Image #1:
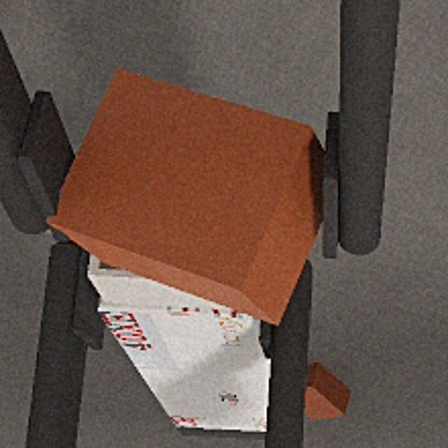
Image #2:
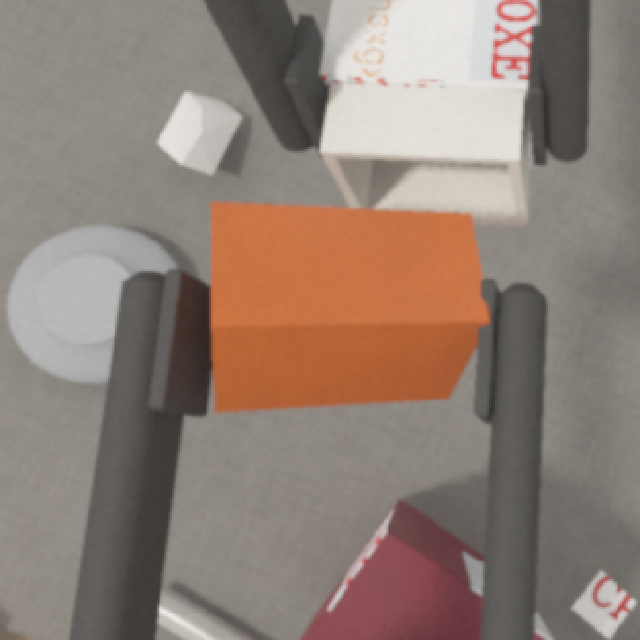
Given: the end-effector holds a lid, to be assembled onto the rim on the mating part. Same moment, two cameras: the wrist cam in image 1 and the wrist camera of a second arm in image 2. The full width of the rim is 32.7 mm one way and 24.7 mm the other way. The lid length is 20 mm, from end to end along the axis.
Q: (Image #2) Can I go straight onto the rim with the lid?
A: Not yet. Swing the lid's back end 11° left and 10° to the far side, pivoting on its leading end. Twist it 20° counterclockwise, as seen from its back end. Shift the lid 14 mm right and 5 mm to the far side. Then slide it straight on.

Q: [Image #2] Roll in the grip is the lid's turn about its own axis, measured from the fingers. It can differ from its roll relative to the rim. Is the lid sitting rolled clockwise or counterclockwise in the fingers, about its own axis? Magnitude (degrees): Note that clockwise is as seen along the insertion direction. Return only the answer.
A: 20° clockwise
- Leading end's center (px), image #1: [220, 223]
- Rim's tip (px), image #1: [176, 225]
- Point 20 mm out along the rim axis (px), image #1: [156, 171]
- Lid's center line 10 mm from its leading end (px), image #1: [199, 200]
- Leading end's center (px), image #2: [339, 258]
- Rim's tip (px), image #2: [432, 192]
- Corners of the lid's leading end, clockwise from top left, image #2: [210, 200], [471, 211], [435, 301], [213, 302]
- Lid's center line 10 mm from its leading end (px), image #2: [344, 312]
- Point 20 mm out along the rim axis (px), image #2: [421, 295]
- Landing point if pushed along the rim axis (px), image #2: [352, 166]
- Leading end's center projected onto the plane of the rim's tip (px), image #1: [231, 265]
